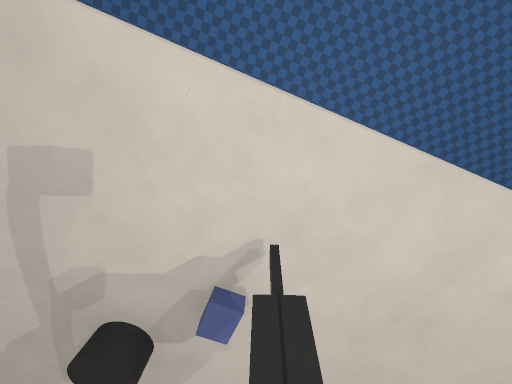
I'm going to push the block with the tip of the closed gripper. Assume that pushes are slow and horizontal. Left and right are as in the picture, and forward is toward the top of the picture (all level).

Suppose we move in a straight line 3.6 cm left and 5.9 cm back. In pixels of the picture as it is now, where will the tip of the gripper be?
(230, 307)

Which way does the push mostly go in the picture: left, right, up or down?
down

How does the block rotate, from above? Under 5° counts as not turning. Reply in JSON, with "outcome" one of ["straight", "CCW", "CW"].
{"outcome": "straight"}
